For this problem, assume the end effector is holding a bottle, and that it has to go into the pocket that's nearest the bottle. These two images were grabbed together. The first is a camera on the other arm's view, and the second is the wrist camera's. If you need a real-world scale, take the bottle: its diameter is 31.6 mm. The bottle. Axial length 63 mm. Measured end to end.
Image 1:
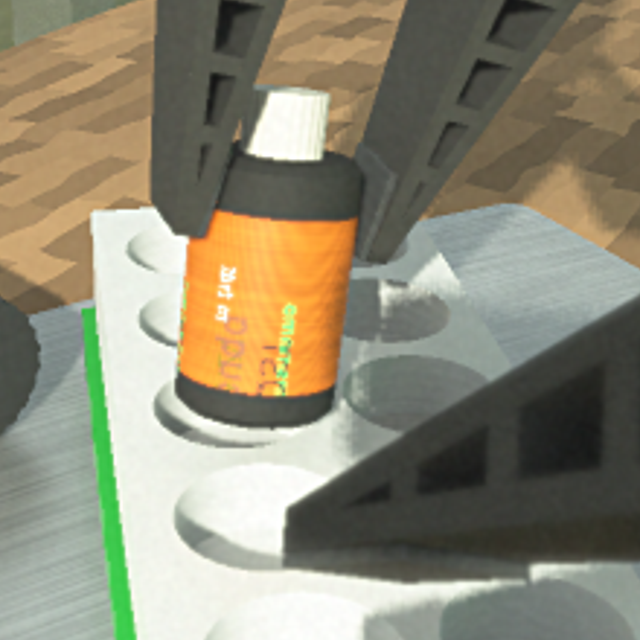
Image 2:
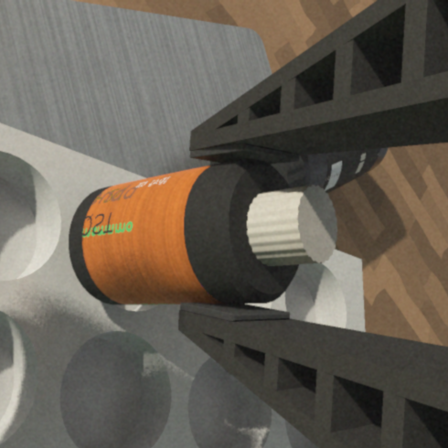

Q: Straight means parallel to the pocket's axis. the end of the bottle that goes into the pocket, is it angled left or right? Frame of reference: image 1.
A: left
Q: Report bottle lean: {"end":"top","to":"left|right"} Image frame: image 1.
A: {"end":"top","to":"right"}
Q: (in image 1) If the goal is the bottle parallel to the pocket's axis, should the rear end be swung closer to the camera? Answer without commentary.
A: Yes
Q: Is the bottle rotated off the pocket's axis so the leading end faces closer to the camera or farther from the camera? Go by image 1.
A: Closer
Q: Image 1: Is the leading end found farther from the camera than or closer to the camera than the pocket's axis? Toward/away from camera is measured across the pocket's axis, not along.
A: Closer
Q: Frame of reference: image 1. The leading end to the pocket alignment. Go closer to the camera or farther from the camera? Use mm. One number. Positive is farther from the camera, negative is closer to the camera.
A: 9.7
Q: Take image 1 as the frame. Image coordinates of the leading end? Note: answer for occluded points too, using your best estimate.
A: x=252, y=405
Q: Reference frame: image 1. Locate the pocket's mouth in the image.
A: x=234, y=404
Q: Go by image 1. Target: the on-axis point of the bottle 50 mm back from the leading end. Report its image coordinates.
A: x=280, y=157
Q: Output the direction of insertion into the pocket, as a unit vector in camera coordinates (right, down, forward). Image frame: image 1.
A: [-0.05, 0.74, 0.67]
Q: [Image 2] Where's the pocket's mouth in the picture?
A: x=133, y=252
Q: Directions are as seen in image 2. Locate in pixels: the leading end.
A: x=112, y=245
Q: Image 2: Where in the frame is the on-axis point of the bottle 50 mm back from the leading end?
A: x=265, y=229
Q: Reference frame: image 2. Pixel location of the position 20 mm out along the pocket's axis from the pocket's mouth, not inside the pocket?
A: x=174, y=235
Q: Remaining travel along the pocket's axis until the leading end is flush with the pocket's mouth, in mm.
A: 5.7 mm
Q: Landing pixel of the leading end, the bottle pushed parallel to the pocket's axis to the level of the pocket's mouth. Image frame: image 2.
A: x=101, y=250
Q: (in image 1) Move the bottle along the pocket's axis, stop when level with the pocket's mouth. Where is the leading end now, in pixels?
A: x=252, y=429
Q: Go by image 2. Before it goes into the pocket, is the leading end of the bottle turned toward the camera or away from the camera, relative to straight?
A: toward
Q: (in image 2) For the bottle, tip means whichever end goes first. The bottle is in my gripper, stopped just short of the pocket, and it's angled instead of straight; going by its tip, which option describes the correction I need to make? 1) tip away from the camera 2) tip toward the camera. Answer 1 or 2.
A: 1
